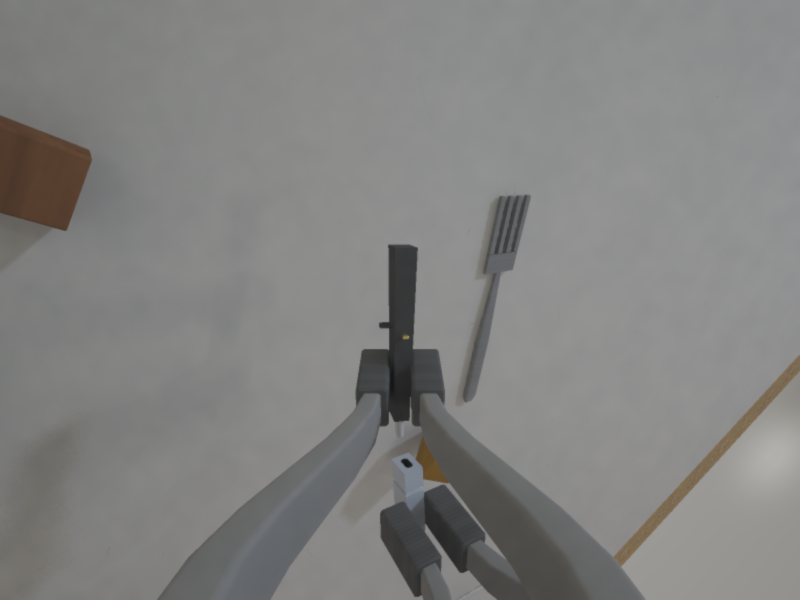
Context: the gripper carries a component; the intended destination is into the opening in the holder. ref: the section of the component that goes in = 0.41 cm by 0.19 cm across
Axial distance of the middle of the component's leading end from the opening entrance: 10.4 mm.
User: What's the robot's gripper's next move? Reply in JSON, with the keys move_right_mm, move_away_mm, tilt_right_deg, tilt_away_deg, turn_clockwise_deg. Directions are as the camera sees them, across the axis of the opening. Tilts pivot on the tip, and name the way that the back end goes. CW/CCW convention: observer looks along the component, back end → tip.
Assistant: {"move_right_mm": 1.7, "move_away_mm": 0.9, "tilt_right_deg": -4, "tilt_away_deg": -5, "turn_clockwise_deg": -14}

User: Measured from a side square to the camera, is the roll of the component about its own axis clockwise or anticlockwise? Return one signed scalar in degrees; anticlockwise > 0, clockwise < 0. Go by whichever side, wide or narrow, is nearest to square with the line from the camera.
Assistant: +14

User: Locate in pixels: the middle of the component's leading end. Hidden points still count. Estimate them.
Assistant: (399, 434)

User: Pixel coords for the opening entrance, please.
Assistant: (406, 463)

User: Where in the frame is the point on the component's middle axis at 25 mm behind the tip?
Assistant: (400, 349)

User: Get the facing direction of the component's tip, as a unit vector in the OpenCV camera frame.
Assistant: [-0.02, 0.98, 0.22]

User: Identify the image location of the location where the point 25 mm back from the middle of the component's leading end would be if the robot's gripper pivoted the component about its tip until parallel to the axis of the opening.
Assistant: (394, 352)

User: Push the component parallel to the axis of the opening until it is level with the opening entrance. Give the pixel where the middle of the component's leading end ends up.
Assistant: (401, 465)
